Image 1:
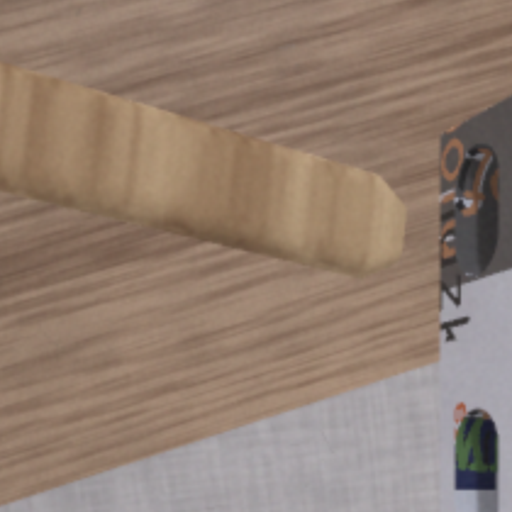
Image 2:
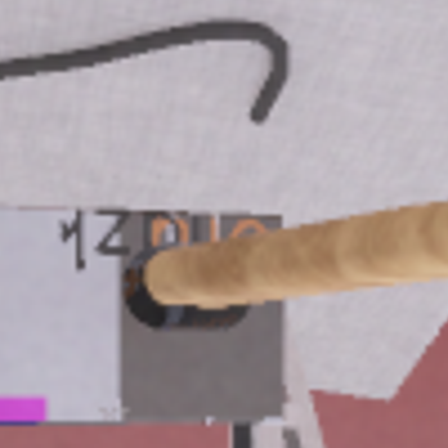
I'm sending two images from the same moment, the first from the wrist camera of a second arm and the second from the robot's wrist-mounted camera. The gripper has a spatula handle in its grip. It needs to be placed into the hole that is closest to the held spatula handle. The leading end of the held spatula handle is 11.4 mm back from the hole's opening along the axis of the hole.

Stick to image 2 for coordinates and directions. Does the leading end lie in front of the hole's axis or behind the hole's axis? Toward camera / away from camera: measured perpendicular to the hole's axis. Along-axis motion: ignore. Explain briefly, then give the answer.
Image 2: leading end at [182, 280], hole at [189, 287]
Image 1: leading end at [397, 234], hole at [476, 210]
Let g be the gap along the axis, d the offset away from image 2's camera, and s the offset downward in image 2
s ≈ -1.0 mm
In image 2 it looks -0.6 mm out along the axis: 0.32 g + 0.95 d + 0.01 s = -0.6
In image 1 it looks 9.1 mm out along the axis: 0.85 g + 0.26 d - 0.45 s = 9.1
Solving: g = 11.6 mm, d = -4.5 mm
=> in front

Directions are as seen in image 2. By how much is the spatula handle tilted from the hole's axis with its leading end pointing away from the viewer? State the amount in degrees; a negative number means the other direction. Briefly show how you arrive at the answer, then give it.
Leading end at [182, 280]
50 mm back along its center line: [396, 247]
If it were straight, that would be at [344, 246]
The difference has a component of 51.5 px away from the viewer
At about 9.6 px/mm, that's 51.5 / 9.6 = 5.4 mm
Its back end leans asin(5.4 / 50) = 6° that way, so its leading end points toward the viewer
=> -6
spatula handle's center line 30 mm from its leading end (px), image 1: [153, 168]
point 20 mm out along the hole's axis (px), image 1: [333, 186]
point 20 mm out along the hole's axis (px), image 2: [243, 276]
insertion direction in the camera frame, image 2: [-0.42, 0.00, 0.91]
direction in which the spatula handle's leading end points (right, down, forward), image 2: [-0.52, 0.00, 0.85]
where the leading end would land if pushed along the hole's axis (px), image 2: [153, 286]
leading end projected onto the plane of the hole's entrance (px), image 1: [475, 246]
